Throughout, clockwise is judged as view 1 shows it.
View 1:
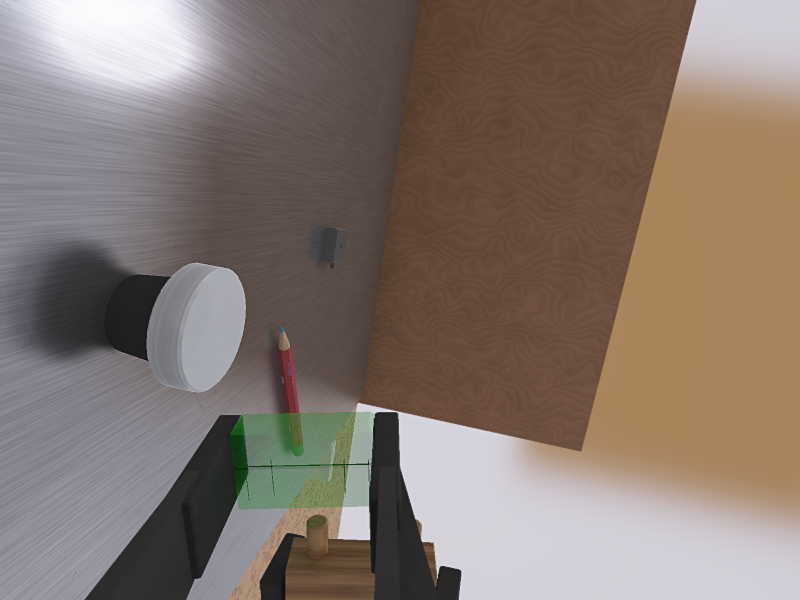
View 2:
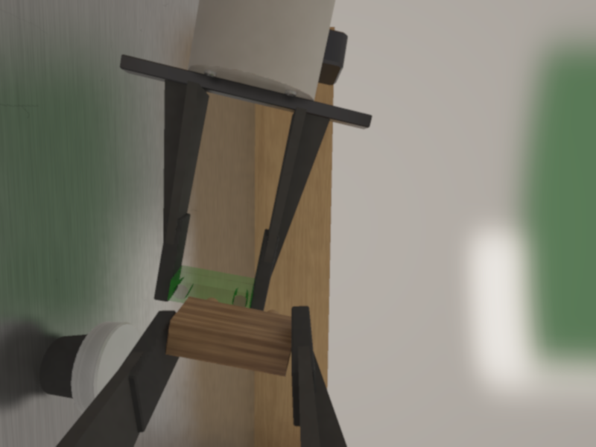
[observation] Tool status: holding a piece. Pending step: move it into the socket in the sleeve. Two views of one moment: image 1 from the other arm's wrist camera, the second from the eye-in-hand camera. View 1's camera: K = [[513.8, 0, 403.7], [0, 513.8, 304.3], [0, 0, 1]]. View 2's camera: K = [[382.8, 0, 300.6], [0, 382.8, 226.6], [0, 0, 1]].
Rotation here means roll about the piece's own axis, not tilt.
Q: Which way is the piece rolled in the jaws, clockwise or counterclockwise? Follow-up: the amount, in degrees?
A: 13.7 deg counterclockwise
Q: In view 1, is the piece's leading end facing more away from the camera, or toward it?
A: toward
